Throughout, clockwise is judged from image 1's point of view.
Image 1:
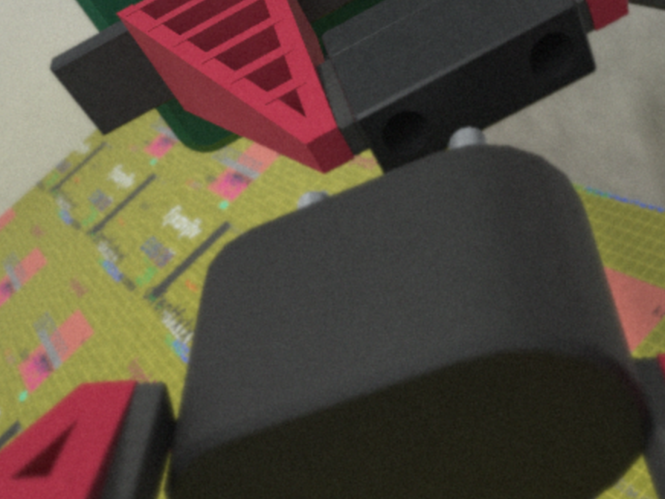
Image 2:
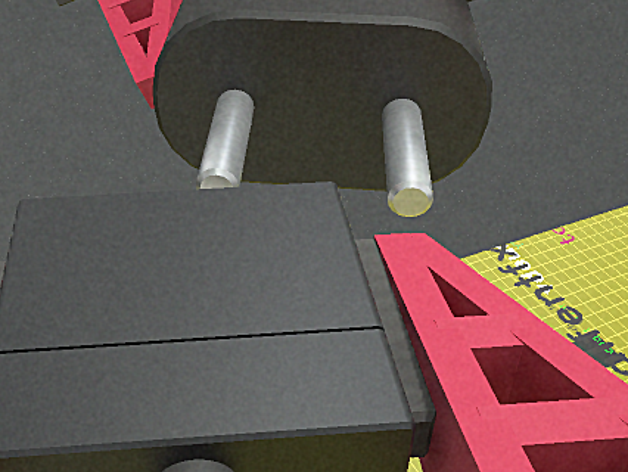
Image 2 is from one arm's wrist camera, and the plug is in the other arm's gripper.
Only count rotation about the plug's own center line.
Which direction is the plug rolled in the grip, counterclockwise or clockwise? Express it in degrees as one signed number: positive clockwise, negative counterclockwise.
-23.0
